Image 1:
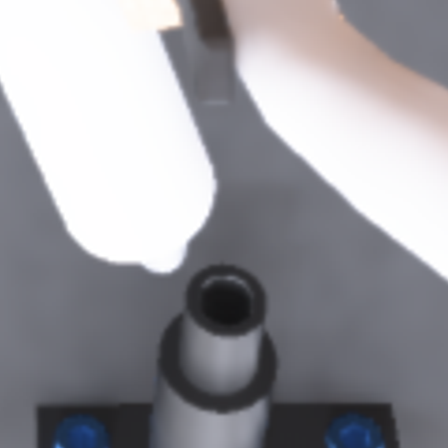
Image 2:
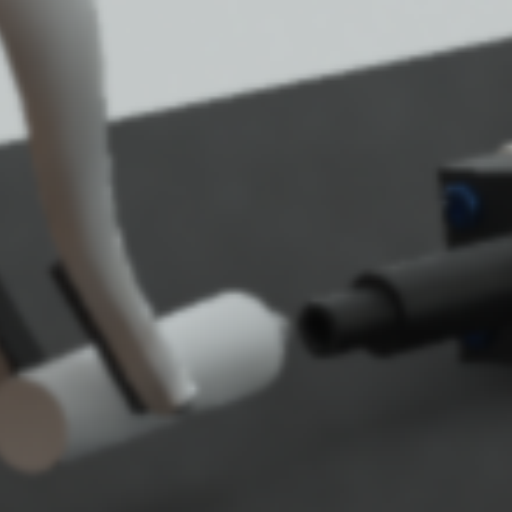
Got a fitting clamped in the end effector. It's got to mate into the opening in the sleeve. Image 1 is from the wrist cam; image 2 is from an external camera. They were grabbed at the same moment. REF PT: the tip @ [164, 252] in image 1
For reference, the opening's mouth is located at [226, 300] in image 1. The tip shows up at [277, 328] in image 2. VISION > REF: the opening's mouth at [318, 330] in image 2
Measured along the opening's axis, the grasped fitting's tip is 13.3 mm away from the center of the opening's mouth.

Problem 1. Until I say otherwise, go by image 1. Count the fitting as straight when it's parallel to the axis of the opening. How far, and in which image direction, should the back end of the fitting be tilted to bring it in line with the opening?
16° to the right
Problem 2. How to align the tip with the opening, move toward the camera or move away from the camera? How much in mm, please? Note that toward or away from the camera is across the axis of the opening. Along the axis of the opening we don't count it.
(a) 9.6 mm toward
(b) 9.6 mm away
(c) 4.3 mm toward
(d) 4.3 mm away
d
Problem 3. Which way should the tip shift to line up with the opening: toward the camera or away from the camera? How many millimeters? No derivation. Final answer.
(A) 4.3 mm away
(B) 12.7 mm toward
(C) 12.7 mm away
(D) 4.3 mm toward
A
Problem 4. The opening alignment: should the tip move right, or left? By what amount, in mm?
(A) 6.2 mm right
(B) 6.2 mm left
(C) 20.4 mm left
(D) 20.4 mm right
A
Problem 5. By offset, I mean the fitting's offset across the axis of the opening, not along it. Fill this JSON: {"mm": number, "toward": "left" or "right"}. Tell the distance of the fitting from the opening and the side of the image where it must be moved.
{"mm": 6.2, "toward": "right"}
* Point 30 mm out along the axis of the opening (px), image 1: [253, 111]
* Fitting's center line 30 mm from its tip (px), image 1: [77, 50]
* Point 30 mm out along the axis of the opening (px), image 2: [151, 374]
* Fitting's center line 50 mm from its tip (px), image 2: [69, 408]
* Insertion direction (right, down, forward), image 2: [0.67, -0.23, 0.70]
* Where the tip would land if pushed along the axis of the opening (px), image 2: [350, 309]
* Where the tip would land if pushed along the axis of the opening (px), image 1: [156, 330]
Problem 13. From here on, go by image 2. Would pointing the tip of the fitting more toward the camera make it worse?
No
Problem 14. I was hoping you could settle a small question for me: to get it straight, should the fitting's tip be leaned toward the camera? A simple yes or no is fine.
Yes
